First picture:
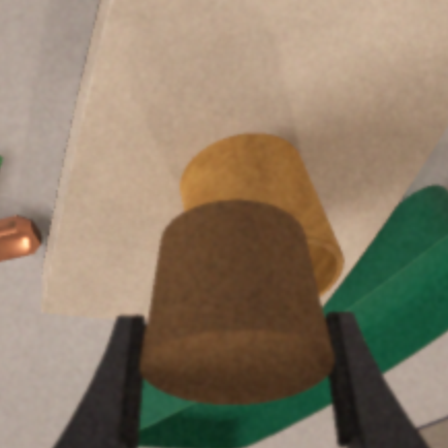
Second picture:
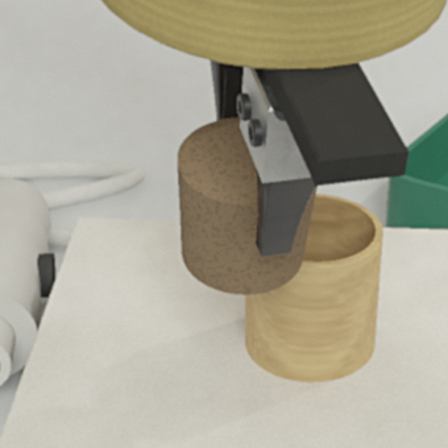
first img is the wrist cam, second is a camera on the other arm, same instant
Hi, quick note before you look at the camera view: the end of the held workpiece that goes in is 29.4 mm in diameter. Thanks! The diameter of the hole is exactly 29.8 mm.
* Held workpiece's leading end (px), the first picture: [233, 246]
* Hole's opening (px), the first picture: [274, 283]
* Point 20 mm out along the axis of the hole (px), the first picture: [297, 359]
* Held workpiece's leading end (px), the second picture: [242, 251]
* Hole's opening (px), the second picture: [314, 227]
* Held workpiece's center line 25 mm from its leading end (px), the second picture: [249, 166]
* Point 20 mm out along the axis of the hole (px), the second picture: [317, 155]
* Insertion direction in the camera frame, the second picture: [-0.05, 0.88, 0.47]
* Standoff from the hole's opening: 3.0 mm
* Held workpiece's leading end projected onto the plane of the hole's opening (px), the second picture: [242, 262]
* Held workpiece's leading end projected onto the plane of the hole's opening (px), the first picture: [230, 234]
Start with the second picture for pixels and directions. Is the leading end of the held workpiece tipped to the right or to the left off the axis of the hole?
Left
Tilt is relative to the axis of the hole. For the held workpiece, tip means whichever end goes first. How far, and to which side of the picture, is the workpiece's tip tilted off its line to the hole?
3.2° to the left
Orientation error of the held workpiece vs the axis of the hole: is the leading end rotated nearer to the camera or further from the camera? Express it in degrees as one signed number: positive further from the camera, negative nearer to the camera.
9.2
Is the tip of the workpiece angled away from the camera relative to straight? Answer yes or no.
yes
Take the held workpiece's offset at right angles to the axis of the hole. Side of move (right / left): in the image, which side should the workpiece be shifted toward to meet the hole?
Right
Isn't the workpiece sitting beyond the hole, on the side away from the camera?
No
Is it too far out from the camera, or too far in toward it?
Too far in toward the camera, 15.9 mm.
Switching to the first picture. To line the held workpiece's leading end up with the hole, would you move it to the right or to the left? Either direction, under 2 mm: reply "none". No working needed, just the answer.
Right
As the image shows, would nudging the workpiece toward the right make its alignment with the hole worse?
No
